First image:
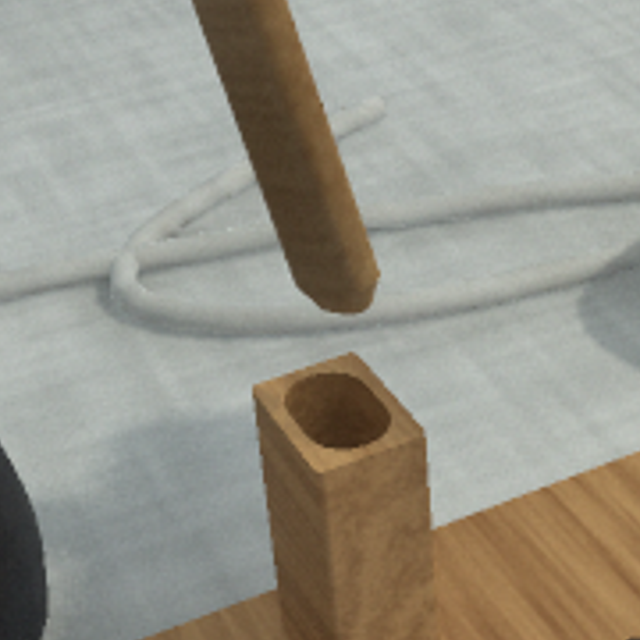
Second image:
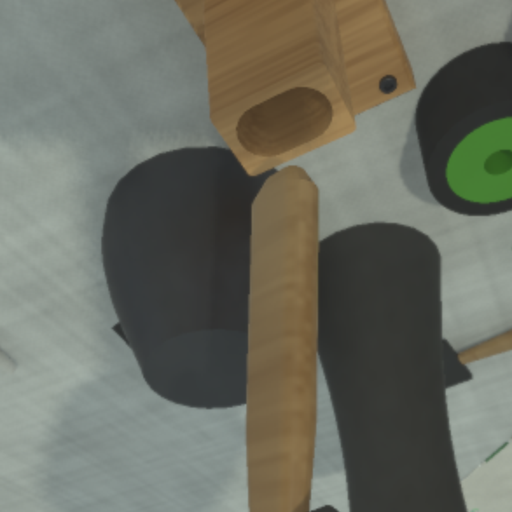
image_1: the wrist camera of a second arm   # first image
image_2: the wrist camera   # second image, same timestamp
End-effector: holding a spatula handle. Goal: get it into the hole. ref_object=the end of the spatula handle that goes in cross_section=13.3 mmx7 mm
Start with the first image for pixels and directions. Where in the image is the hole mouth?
(336, 409)
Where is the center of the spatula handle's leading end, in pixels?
(346, 304)
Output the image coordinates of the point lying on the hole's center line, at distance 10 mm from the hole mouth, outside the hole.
(330, 348)
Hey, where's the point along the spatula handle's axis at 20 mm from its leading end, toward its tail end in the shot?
(298, 169)
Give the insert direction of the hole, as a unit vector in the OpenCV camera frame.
[0.08, 0.86, 0.51]
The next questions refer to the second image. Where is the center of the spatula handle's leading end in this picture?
(285, 177)
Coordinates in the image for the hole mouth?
(284, 123)
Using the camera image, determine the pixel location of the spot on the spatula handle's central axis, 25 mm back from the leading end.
(282, 315)
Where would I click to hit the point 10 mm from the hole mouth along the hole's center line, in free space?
(289, 163)
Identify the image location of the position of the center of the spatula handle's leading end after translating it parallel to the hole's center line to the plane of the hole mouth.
(277, 111)
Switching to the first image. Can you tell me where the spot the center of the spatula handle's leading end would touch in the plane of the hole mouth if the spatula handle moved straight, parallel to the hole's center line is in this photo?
(355, 403)
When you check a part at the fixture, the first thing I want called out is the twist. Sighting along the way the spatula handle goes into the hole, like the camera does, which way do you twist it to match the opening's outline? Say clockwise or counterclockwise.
clockwise
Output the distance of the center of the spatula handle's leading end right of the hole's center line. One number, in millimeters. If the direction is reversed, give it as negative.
2.6
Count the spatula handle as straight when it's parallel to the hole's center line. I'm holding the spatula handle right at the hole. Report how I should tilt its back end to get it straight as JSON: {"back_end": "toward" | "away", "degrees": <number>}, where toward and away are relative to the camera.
{"back_end": "toward", "degrees": 7}
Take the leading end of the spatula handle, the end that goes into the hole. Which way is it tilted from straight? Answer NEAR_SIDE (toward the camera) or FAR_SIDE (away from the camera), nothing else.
NEAR_SIDE
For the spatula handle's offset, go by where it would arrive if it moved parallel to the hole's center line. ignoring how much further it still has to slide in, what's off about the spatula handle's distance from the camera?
it's too far
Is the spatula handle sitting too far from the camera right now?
Yes
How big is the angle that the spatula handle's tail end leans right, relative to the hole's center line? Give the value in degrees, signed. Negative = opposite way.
-13
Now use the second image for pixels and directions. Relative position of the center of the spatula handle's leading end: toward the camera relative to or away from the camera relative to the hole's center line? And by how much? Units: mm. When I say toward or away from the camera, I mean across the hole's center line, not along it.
2.6 mm toward
